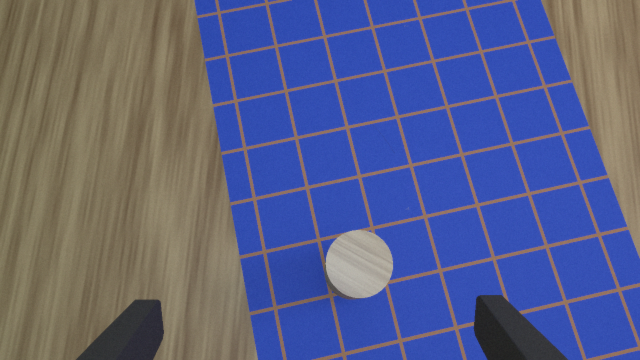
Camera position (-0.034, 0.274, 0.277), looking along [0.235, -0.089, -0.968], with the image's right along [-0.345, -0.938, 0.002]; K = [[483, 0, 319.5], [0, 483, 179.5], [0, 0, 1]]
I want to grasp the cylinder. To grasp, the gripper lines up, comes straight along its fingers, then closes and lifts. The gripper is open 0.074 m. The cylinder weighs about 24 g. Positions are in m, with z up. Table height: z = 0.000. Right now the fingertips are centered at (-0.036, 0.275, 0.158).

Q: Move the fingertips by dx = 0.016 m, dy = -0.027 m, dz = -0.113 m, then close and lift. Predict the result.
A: It's held firmly, and lifts cleanly.

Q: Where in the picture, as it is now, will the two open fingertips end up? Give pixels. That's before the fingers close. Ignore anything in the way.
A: (282, 258) and (438, 256)

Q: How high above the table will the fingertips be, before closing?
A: 0.045 m
